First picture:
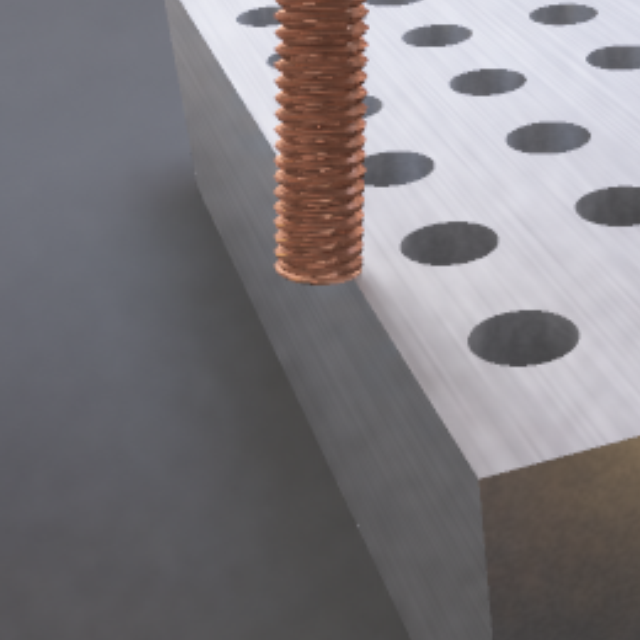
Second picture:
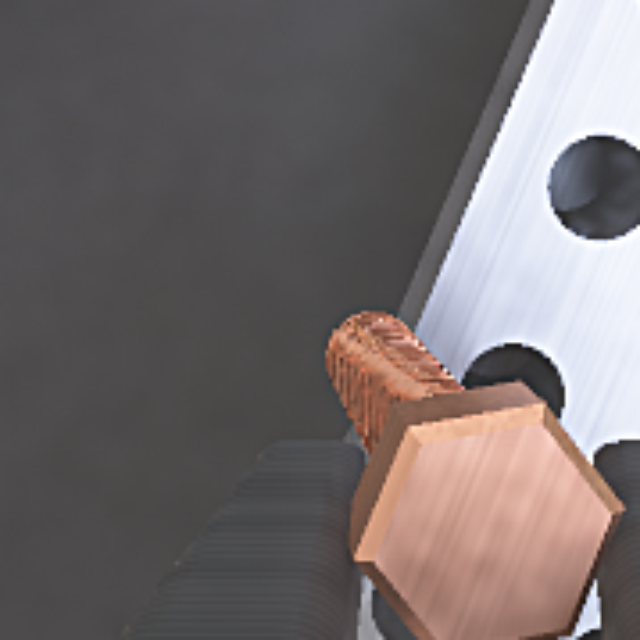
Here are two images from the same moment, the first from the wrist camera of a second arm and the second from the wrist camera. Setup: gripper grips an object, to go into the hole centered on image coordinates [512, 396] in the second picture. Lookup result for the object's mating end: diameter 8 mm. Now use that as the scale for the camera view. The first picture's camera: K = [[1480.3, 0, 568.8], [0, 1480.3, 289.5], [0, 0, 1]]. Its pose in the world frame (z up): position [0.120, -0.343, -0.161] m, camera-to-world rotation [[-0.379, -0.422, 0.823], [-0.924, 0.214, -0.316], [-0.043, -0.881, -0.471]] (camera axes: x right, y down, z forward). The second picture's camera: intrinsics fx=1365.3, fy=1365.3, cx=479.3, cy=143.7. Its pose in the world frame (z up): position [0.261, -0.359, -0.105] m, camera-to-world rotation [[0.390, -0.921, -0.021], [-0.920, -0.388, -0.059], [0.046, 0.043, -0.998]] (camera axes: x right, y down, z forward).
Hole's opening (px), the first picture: [449, 243]
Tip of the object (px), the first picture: [319, 270]
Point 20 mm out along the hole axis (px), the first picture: [430, 36]
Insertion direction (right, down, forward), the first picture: [0.04, 0.88, 0.47]
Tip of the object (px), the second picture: [371, 355]
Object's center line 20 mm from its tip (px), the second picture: [408, 410]
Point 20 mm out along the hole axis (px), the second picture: [531, 459]
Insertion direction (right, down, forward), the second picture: [-0.05, -0.04, 1.00]
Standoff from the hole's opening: 0.7 mm
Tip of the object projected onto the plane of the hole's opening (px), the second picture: [371, 354]
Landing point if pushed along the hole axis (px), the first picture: [320, 277]

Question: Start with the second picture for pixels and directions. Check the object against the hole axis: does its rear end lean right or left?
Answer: Right

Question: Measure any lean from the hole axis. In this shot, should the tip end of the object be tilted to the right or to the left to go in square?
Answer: It should be tilted to the right.

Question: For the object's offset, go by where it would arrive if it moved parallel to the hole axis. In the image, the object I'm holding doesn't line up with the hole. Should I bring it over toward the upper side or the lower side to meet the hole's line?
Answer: lower

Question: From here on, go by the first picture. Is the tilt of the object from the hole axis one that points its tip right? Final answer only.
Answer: No

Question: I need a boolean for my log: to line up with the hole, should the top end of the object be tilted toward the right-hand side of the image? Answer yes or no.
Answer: no

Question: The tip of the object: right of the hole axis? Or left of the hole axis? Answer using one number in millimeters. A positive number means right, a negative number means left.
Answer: -12.0

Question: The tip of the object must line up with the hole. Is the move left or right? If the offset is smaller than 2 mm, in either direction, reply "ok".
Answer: Right

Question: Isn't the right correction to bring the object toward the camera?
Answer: No

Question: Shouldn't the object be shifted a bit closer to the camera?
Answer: No
